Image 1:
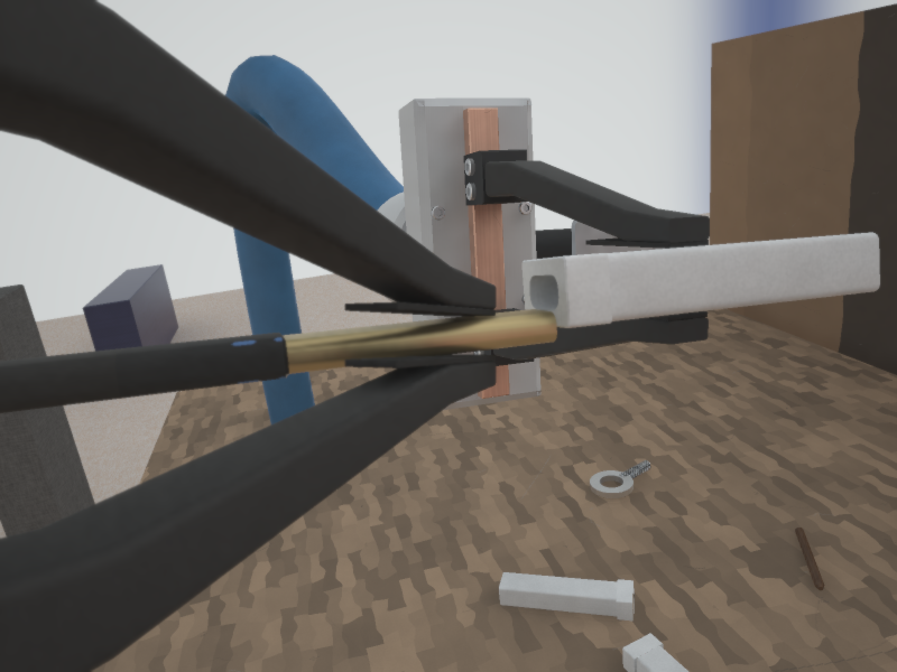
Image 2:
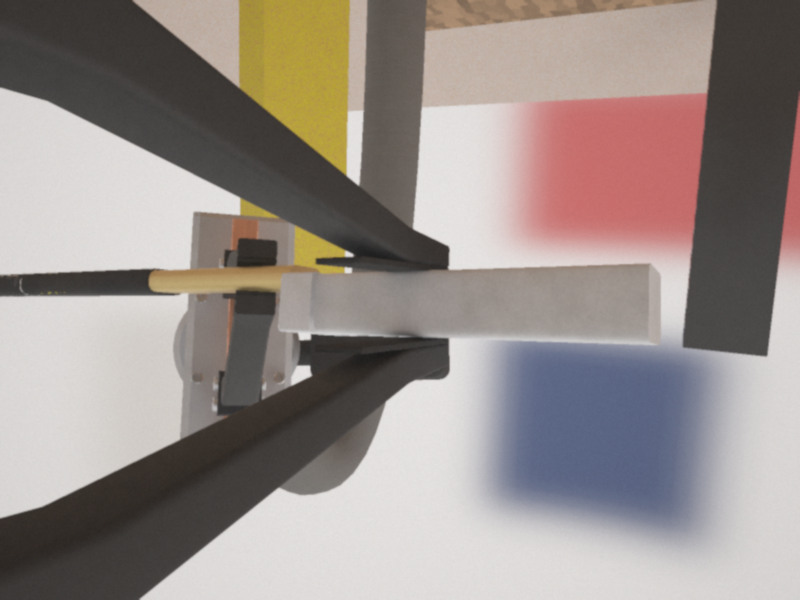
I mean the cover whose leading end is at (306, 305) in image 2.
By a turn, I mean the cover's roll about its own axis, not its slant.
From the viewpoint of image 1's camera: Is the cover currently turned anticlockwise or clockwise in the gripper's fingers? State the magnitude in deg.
5 deg anticlockwise
